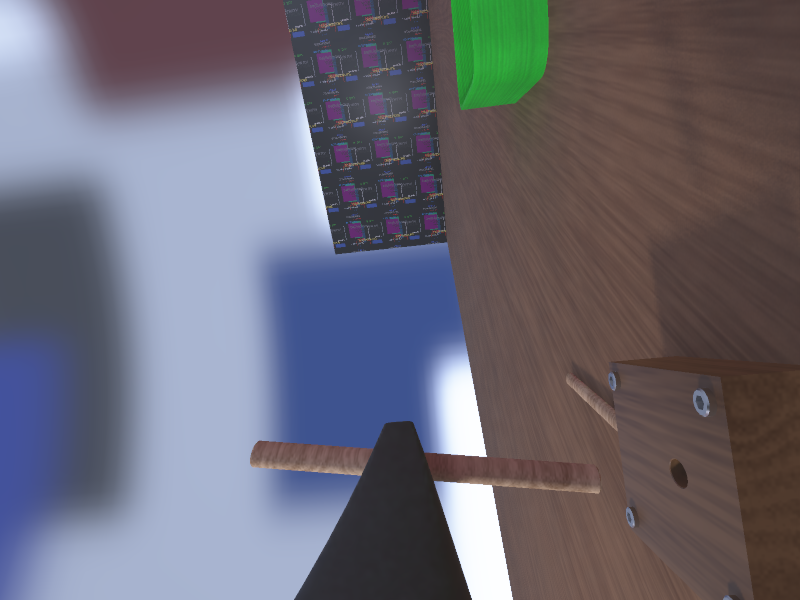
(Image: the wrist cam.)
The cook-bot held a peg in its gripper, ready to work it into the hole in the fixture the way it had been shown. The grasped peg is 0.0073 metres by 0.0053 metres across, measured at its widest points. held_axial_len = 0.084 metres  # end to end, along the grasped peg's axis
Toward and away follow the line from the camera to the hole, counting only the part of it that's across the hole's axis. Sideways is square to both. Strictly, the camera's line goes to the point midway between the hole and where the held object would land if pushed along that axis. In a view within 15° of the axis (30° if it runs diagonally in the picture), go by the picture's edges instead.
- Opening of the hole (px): (678, 473)
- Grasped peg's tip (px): (597, 478)
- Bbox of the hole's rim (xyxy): [669, 459, 687, 487]
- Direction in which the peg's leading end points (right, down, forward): [1.00, 0.05, -0.08]
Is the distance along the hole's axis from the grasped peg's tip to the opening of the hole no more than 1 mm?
No
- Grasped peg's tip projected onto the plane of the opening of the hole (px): (679, 473)
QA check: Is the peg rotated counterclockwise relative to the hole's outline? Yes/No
No
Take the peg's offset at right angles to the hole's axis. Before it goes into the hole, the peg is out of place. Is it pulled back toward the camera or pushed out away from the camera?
Pulled back
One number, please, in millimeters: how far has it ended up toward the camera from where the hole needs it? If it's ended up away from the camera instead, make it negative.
+0.9 mm
